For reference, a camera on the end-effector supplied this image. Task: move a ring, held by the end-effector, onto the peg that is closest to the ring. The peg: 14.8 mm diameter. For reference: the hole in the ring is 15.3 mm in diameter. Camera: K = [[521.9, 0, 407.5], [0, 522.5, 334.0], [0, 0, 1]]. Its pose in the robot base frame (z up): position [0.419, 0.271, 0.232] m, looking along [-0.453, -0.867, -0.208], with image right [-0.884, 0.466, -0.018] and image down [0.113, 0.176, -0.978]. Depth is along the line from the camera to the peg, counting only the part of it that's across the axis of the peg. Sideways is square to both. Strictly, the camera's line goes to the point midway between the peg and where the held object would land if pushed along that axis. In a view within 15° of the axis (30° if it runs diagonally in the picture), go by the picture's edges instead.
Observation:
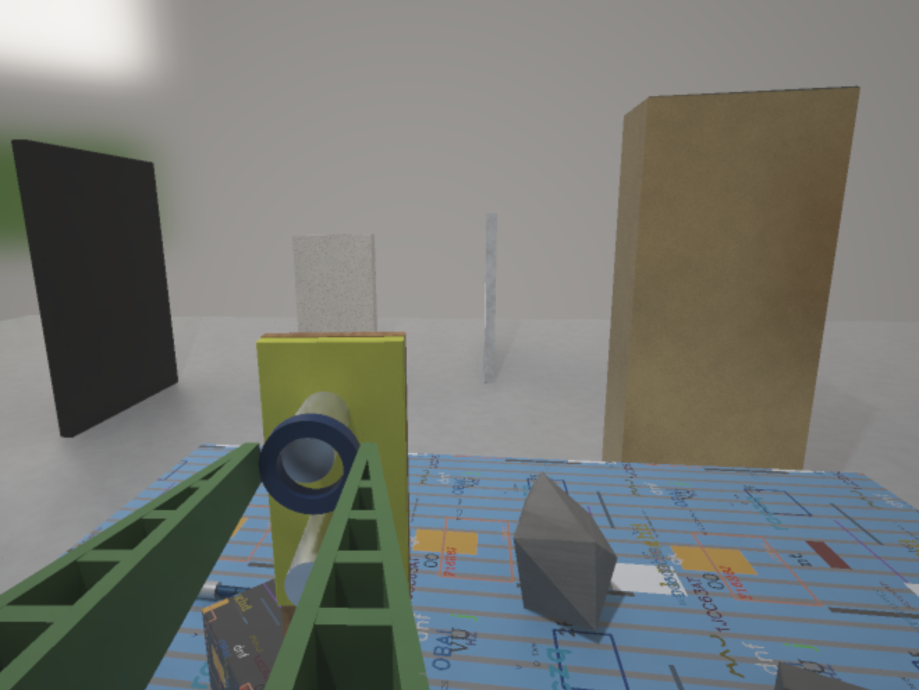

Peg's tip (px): (304, 455)
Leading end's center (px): (314, 459)
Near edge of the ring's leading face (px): (334, 418)
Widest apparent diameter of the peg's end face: 60 px
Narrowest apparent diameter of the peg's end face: 55 px
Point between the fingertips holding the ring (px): (311, 461)
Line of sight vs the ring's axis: 30°
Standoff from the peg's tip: 4.4 mm
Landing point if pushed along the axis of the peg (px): (317, 451)
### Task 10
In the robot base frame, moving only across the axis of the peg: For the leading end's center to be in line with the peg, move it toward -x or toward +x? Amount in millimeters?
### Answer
+x, 2.9 mm
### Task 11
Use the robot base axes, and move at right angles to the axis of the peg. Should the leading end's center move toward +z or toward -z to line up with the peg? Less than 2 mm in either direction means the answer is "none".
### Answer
none
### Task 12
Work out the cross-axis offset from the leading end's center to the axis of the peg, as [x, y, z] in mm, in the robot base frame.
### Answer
[2.9, -1.7, -1.0]
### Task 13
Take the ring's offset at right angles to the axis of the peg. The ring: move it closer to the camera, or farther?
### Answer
Farther
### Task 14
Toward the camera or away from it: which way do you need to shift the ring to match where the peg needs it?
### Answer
Away
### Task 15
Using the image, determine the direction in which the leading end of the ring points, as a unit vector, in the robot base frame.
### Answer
[-0.50, -0.87, 0.04]
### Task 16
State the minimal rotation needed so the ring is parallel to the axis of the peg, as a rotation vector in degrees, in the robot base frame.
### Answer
[2, -1, 0]
